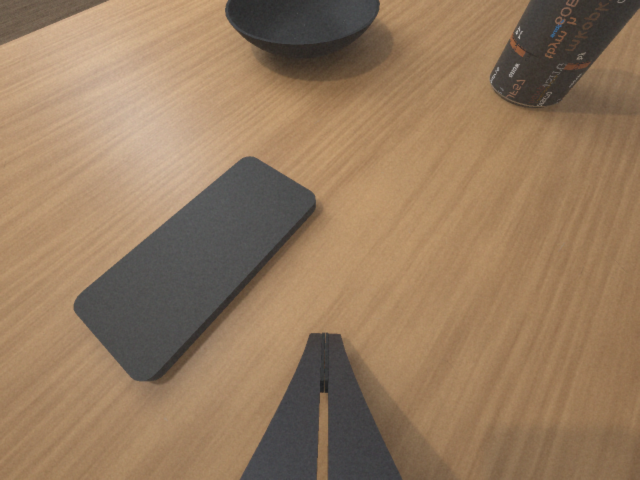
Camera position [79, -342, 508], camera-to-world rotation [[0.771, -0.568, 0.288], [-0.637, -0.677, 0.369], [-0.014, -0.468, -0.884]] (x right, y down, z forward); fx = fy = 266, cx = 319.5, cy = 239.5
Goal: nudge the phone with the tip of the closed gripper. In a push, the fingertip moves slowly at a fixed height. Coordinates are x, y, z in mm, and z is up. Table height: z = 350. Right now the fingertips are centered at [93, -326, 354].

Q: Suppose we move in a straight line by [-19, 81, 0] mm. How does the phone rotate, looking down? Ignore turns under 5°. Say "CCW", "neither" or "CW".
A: neither
